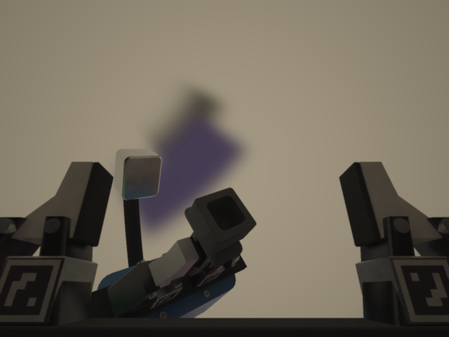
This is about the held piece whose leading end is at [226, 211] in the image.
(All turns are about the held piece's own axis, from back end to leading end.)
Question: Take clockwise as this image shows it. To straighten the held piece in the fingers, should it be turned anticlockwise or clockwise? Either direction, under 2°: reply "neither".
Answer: Clockwise
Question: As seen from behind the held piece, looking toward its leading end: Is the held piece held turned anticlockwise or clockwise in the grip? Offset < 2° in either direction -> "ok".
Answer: Clockwise
